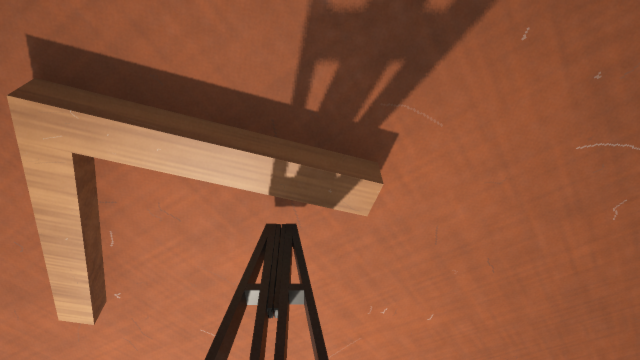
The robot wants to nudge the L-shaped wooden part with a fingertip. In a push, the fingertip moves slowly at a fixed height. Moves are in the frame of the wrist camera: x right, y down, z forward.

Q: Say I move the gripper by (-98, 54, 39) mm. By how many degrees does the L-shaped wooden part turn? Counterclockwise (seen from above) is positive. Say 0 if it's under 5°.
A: 0
